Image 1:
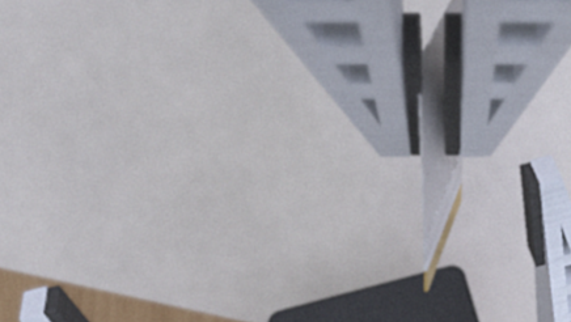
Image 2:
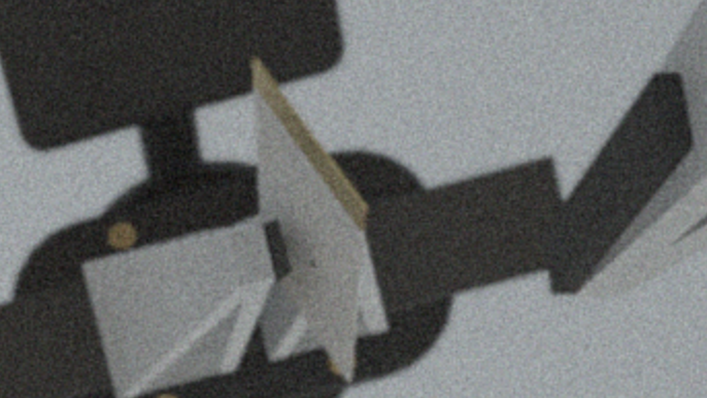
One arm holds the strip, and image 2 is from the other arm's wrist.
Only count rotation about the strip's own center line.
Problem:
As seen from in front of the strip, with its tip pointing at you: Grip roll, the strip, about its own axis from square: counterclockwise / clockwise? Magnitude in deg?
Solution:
14° counterclockwise
